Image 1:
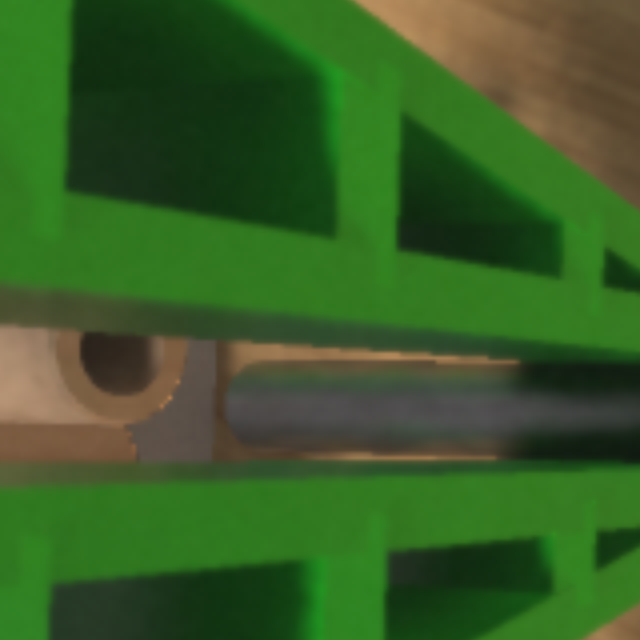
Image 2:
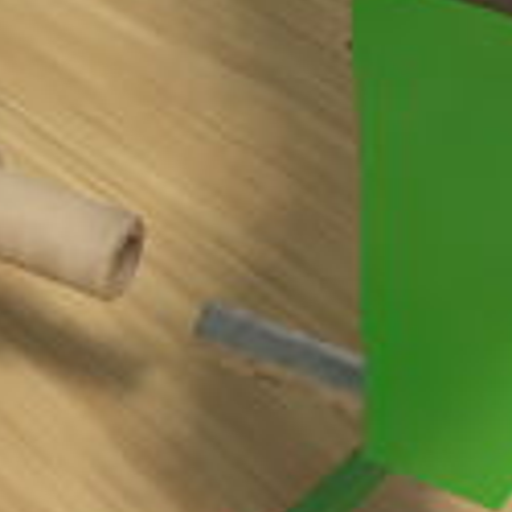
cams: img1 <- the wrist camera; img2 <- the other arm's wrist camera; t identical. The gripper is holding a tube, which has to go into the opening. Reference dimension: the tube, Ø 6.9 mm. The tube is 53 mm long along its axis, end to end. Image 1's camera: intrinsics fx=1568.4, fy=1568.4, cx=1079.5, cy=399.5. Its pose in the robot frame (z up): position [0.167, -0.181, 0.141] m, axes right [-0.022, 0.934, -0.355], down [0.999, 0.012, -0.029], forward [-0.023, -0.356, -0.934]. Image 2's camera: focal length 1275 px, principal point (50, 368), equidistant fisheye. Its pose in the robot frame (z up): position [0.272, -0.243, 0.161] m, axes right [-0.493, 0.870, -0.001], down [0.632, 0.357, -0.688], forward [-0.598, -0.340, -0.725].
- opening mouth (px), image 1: (123, 350)
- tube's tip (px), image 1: (264, 405)
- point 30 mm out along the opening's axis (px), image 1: (425, 351)
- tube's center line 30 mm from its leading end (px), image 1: (589, 411)
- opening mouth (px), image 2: (125, 260)
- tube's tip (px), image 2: (202, 325)
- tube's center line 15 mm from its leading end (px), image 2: (315, 369)
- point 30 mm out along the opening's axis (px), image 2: (345, 344)
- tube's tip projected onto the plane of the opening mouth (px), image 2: (110, 290)
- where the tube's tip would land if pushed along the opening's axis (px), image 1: (142, 403)

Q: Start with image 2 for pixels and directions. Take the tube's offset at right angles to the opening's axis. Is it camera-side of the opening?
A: Yes.

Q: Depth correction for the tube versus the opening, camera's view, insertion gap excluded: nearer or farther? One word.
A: farther

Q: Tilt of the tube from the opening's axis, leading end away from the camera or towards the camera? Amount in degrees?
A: 0°

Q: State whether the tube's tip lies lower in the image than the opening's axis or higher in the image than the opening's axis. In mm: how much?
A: lower, 4.2 mm

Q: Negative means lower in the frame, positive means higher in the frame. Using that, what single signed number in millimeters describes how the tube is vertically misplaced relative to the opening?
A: -4.2 mm

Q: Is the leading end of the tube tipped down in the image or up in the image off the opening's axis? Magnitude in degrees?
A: 0°
